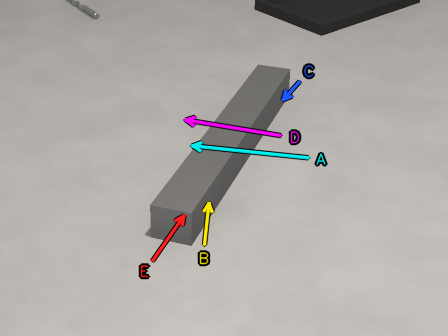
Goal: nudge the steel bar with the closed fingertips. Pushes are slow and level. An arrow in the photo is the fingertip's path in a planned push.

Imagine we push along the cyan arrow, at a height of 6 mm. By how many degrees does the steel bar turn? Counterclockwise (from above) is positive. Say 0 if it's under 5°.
17
